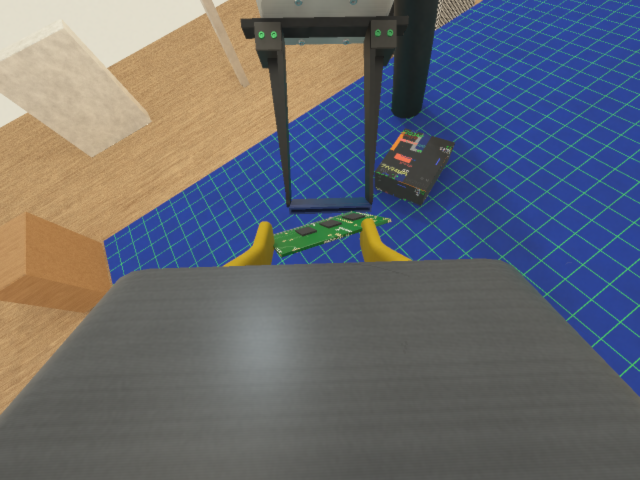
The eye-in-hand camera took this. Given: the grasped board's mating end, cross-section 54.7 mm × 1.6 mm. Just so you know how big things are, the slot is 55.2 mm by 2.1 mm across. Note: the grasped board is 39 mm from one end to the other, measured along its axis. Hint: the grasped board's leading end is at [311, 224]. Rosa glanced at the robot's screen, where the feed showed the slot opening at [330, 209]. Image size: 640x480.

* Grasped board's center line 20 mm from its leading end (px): [324, 229]
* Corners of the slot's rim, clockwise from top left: [291, 209], [369, 207], [369, 210], [291, 212]
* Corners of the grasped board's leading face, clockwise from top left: [266, 236], [350, 211], [351, 213], [267, 238]
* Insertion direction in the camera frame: [-0.03, -0.36, 0.93]
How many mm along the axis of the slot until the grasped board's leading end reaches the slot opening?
Hard to tell when looking along the axis: probably 21 to 40 mm. A look from the side would settle it.
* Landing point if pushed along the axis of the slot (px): [311, 211]
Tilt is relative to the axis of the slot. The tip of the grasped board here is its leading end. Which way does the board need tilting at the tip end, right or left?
Right
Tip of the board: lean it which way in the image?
Right
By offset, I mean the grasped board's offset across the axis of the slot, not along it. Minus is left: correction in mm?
13.4 mm
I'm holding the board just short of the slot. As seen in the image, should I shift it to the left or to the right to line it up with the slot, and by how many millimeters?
To the right, 13.4 mm
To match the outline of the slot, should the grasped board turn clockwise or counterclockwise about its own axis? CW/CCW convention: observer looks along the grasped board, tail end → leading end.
Clockwise
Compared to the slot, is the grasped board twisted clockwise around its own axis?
No
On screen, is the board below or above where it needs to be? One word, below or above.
below
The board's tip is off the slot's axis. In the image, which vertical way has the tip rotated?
Down
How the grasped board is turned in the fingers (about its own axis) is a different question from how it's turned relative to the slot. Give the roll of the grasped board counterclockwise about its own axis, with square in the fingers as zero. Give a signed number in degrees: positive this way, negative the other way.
11
